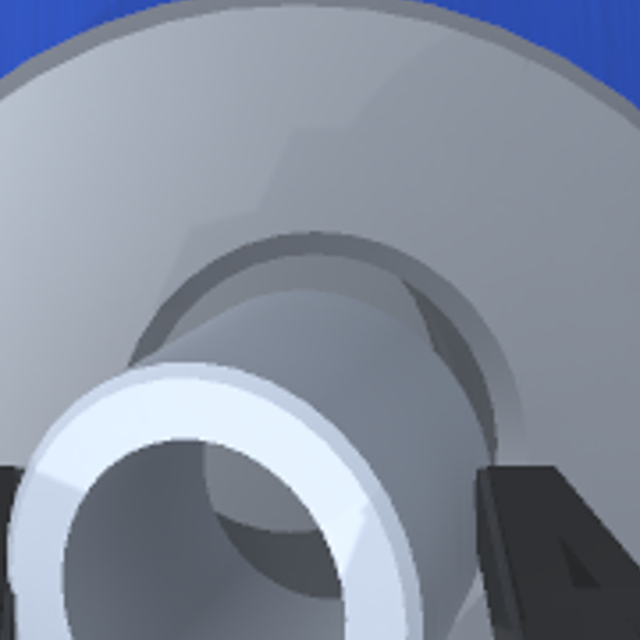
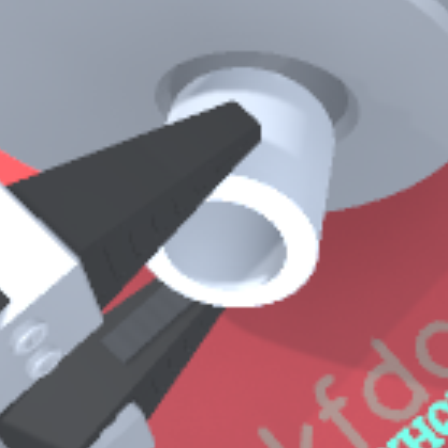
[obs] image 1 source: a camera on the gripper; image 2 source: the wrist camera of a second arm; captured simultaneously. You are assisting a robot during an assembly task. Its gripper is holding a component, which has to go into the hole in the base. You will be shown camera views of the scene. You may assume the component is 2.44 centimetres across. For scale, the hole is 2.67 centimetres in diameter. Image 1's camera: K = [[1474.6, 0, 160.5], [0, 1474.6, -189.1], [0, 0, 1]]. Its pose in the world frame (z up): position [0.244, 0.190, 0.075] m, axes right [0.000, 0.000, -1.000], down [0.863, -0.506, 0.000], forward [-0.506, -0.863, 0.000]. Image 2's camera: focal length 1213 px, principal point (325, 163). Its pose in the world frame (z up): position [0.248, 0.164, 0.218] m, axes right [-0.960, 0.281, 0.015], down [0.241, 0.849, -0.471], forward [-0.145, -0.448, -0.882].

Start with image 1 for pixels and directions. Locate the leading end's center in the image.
(315, 472)
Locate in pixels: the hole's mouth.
(319, 447)
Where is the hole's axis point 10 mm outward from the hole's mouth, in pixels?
(335, 484)
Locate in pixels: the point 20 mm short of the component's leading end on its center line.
(220, 574)
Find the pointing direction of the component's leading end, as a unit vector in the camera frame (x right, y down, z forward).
[0.37, 0.12, 0.92]
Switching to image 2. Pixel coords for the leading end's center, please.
(251, 135)
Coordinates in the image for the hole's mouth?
(257, 107)
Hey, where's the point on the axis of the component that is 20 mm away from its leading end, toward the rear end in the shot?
(228, 228)
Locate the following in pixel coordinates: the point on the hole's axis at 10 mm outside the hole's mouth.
(251, 166)
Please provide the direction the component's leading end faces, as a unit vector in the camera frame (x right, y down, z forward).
[0.10, -0.64, 0.76]
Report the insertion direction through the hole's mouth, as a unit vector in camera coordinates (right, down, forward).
[0.07, -0.88, 0.47]
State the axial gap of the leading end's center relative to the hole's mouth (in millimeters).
5.3 mm
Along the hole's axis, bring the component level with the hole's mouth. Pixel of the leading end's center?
(254, 104)
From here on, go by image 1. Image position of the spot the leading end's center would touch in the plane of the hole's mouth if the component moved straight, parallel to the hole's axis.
(308, 453)
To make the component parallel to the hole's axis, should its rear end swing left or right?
right
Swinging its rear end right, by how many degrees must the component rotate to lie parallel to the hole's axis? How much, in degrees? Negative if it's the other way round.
22
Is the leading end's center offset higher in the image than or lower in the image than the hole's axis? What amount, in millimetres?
lower, 0.4 mm
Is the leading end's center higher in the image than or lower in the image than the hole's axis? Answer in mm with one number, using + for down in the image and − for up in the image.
0.4
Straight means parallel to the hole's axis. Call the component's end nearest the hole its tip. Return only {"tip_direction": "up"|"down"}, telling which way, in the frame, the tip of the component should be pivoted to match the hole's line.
{"tip_direction": "down"}
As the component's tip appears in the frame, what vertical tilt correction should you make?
Tip tilted down
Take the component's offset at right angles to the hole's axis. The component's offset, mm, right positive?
-0.9 mm
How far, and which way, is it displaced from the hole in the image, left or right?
0.9 mm left
